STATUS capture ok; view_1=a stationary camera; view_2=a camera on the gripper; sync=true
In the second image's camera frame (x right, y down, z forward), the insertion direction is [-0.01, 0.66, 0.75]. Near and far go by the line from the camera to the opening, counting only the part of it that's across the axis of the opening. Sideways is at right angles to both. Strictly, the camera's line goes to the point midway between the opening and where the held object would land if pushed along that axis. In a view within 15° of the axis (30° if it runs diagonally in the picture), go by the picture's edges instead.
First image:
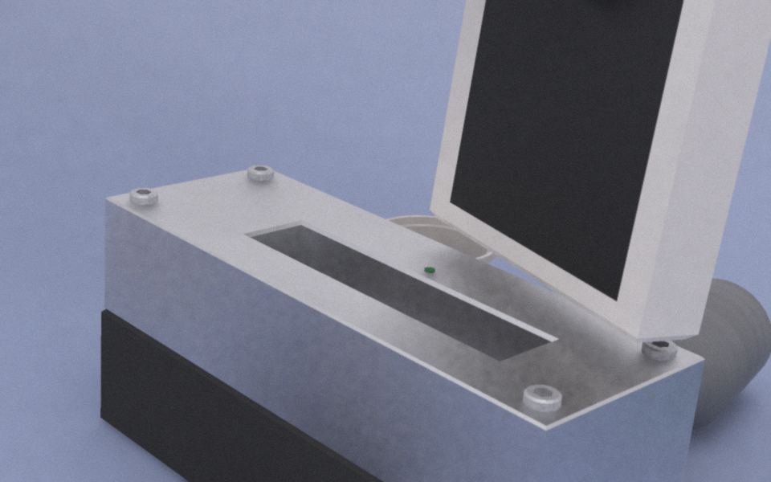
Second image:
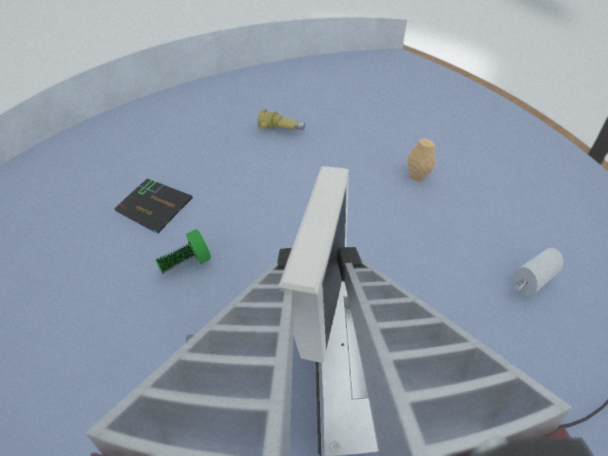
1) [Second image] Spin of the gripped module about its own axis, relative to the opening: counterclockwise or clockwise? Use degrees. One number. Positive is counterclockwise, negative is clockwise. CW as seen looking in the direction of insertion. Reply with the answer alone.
-15

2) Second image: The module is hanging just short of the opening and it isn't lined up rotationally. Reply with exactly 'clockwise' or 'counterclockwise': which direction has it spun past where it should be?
clockwise

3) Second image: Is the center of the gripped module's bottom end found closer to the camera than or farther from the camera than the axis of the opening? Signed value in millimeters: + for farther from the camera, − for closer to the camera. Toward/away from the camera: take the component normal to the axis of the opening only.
12

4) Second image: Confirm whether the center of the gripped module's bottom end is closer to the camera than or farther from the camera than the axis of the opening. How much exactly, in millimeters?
farther, 12 mm

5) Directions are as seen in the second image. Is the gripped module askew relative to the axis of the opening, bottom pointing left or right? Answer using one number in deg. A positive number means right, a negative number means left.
5

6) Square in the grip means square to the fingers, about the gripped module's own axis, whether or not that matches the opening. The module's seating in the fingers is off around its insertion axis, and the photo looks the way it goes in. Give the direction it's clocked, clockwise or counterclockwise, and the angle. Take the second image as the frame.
clockwise, 15°

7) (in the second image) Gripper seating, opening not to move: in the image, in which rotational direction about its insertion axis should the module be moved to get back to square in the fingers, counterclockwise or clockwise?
Counterclockwise

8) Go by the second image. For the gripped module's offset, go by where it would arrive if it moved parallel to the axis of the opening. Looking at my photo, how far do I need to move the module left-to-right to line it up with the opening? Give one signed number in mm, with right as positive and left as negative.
+26 mm

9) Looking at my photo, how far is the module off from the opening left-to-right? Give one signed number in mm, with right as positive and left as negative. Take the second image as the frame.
-26 mm

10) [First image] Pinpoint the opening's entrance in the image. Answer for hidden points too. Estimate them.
[389, 282]

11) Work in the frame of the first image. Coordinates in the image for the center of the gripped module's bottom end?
[549, 273]

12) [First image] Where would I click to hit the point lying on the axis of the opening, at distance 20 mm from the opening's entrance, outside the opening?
[399, 176]

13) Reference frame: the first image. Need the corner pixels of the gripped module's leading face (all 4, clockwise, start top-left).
[438, 218], [480, 218], [684, 339], [636, 342]

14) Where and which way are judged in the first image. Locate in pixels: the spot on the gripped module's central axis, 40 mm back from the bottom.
[594, 52]

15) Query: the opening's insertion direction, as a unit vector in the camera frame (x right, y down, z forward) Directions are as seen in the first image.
[-0.08, 0.93, 0.35]

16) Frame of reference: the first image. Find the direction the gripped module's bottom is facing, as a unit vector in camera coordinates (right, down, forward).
[-0.16, 0.94, 0.29]

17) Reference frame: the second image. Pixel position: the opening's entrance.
[359, 343]

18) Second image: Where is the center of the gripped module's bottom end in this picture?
[325, 311]

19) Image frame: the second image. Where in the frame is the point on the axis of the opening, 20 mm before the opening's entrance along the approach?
[366, 331]

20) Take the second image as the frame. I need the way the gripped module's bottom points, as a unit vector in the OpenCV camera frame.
[0.08, 0.67, 0.74]

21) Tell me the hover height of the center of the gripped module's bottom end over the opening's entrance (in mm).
4 mm

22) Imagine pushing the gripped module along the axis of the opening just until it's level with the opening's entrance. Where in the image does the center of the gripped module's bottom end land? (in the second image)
[324, 314]

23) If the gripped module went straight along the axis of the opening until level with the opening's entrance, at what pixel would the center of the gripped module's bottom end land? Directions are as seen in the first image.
[546, 296]
